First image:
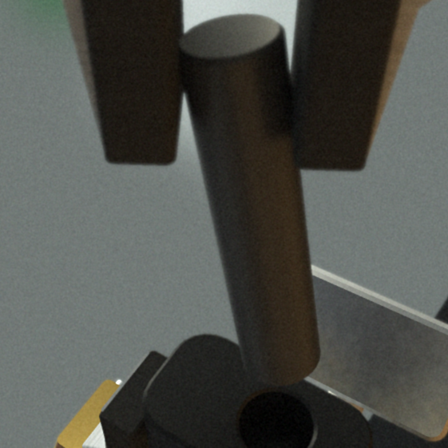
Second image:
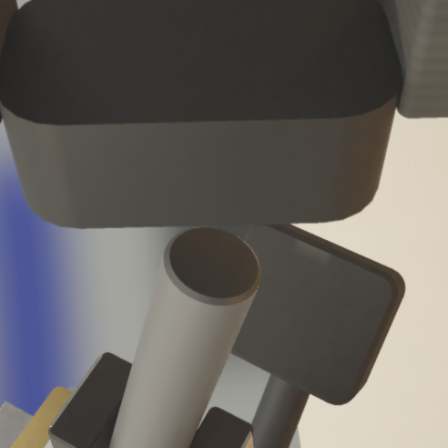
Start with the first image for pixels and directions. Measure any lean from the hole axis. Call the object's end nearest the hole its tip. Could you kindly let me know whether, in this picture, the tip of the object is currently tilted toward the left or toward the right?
The tip is tilted toward the right.

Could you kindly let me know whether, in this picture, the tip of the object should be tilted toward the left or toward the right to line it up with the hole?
The tip should be tilted toward the left.

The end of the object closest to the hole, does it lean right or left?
It leans right.

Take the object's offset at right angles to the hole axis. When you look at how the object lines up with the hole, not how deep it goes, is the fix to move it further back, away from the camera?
No

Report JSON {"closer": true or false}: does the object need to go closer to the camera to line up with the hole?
{"closer": true}

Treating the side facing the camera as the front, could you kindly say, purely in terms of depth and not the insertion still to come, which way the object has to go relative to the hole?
Toward the front

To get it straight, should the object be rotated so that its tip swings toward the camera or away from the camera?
Away from the camera

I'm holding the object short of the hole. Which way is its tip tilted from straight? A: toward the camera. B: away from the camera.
A

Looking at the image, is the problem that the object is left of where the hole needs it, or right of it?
It's left of it.

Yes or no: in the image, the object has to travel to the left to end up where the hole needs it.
No

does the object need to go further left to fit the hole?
no
